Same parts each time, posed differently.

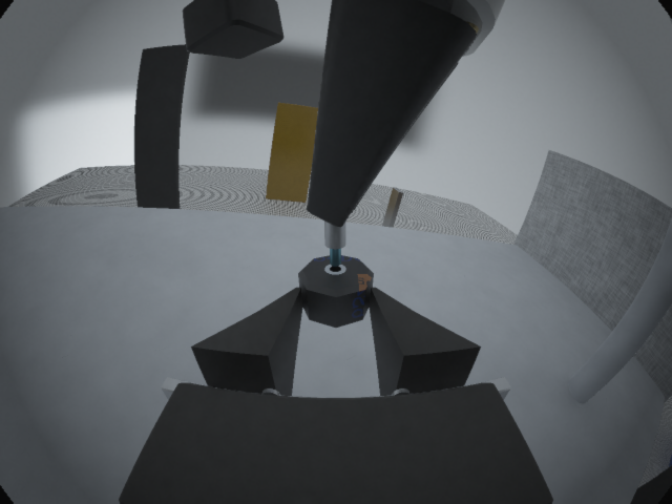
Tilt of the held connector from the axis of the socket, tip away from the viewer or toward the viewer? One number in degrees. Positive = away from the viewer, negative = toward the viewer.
0
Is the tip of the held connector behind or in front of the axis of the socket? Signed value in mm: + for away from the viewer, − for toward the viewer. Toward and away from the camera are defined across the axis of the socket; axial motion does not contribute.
0.0
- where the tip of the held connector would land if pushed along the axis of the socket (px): (335, 268)

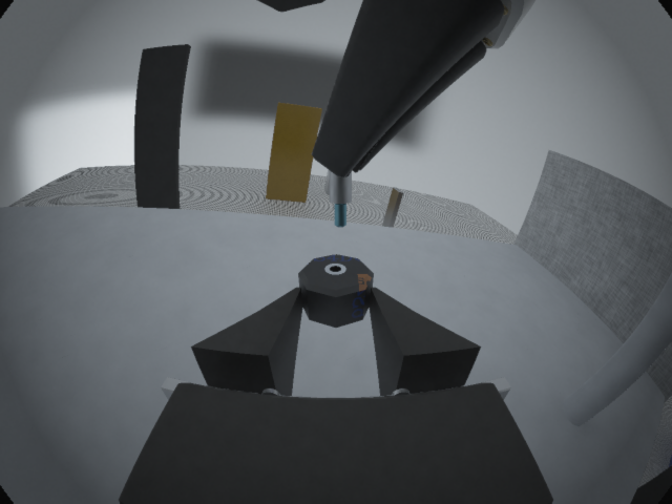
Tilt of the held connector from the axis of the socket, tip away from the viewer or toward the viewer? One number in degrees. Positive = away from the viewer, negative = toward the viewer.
-8
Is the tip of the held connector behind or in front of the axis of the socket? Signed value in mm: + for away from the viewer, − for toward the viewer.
-0.6
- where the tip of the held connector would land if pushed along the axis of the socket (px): (340, 269)
